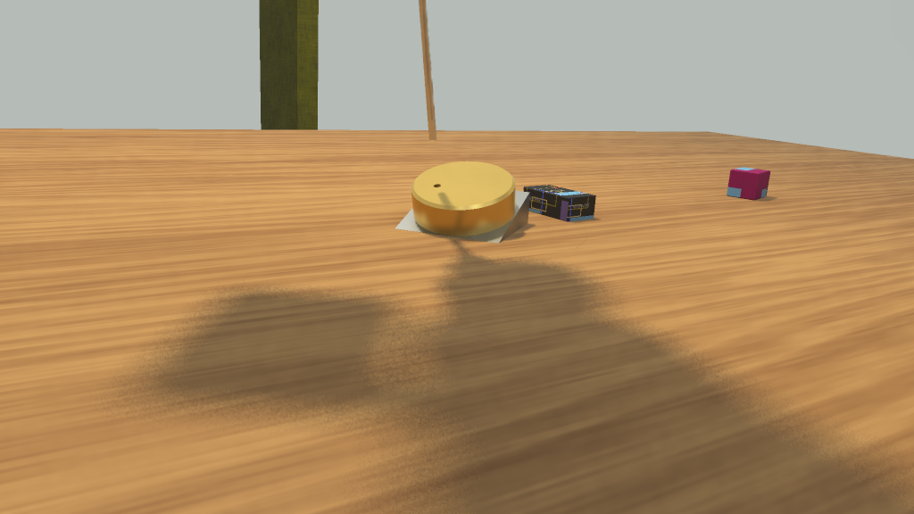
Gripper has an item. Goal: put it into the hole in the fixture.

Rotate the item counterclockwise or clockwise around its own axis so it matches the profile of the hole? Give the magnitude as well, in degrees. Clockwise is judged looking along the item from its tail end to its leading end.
Unclear from this view: somewhere between 47° clockwise and 13° counterclockwise. I'd look again from closer, or from another side.
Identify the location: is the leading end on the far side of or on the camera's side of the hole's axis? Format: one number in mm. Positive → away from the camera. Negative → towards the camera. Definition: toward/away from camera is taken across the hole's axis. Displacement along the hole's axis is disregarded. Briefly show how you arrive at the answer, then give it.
Leading end at (432, 139), hole at (437, 185)
Gap along the axis ≈ 22.4 mm
Pushed straight in, it lands at (436, 183)
Its miss has a component of 2.4 px away from the camera
Scale that way ≈ 0.93 px/mm
Offset = 2.4 / 0.93 = 2.6 mm
So: 2.6
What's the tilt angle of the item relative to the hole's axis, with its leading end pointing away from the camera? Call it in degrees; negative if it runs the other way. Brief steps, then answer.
If it were straight, the item would be seen about 67° from end-on
It's seen about 68° from end-on
Its tail end leans 68 - 67 = 1° away from the camera, so its leading end points towards the camera
So: -1
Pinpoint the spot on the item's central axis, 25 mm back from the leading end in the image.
(429, 86)
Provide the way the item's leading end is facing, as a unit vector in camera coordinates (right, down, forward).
[0.05, 0.85, 0.52]
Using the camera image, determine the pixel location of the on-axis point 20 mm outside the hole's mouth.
(434, 146)
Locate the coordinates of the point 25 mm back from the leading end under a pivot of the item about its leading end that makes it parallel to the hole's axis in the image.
(428, 87)
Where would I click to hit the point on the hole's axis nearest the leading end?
(433, 141)
